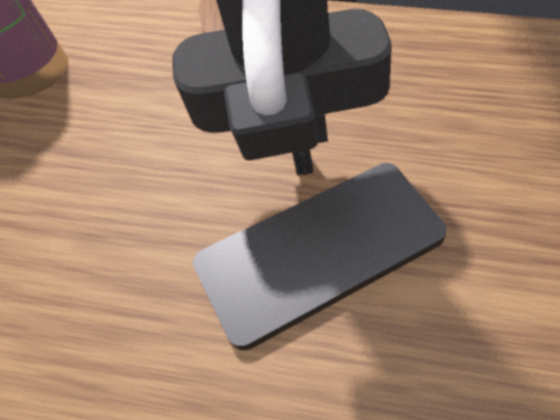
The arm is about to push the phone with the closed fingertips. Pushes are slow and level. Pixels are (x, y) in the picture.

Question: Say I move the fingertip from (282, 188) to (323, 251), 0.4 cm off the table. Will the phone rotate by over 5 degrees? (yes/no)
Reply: no
